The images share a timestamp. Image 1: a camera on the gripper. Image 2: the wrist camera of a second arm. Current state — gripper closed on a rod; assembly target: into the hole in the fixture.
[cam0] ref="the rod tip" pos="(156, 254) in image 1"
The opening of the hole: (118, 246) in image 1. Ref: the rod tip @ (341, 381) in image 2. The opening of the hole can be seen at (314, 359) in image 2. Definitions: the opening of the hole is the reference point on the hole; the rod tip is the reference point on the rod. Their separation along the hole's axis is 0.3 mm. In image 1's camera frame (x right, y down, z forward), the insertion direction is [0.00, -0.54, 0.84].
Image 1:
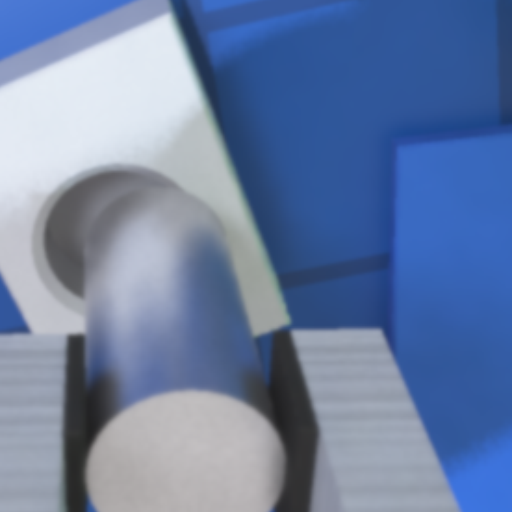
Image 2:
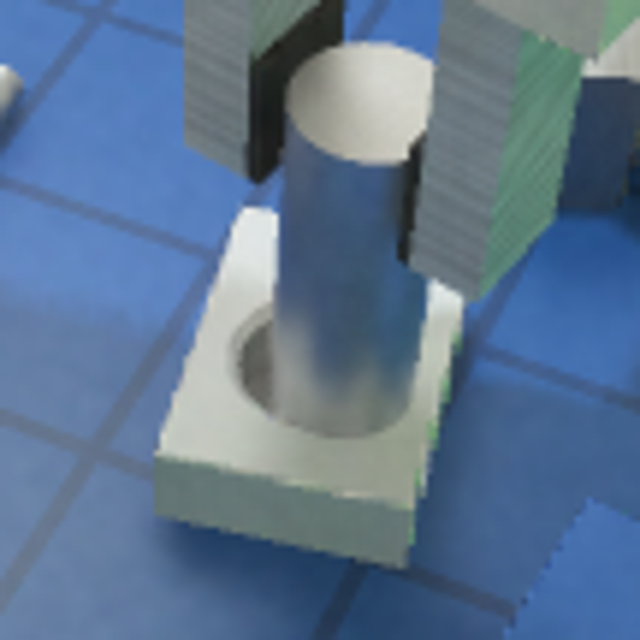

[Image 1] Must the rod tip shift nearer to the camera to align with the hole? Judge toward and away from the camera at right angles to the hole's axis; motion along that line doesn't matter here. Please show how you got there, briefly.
Image 1: leading end at (156, 254), hole at (118, 246)
Image 2: leading end at (341, 381), hole at (314, 359)
Let g be the gap along the axis, d the offset away from image 1's camera, and s the offset to the right in image 1
s ≈ 6.4 mm
In image 1 it looks 1.6 mm out along the axis: 0.43 g + 0.9 d - 0.04 s = 1.6
In image 2 it looks -3.4 mm out along the axis: 0.65 g - 0.67 d - 0.36 s = -3.4
Solving: g = 0.3 mm, d = 1.9 mm
Answer: yes

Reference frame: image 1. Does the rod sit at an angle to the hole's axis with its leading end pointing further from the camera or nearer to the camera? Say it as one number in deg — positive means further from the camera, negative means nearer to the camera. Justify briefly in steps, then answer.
Leading end at (156, 254)
50 mm back along its center line: (178, 417)
If it were straight, that would be at (173, 418)
The difference has a component of 0.1 px further from the camera
At about 6.22 px/mm, that's 0.1 / 6.22 = 0.0 mm
Its rear end leans asin(0.0 / 50) = 0° that way
Answer: 0

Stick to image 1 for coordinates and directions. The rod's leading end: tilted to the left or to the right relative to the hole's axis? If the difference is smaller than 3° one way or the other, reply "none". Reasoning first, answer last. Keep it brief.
Leading end at (156, 254)
50 mm back along its center line: (178, 417)
If it were straight, that would be at (173, 418)
The difference has a component of 5.0 px to the right
At about 7.53 px/mm, that's 5.0 / 7.53 = 0.7 mm
Its rear end leans asin(0.7 / 50) = 1° that way, so its leading end points to the left
Answer: none
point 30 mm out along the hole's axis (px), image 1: (121, 333)
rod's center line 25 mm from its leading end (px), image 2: (352, 280)
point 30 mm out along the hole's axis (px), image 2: (324, 234)
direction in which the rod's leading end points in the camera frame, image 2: [-0.03, 0.57, 0.82]
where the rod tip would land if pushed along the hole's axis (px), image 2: (341, 382)
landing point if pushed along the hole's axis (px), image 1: (156, 253)

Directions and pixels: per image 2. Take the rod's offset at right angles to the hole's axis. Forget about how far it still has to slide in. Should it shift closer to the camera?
No

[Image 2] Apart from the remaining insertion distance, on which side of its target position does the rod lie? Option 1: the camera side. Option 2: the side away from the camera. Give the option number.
1
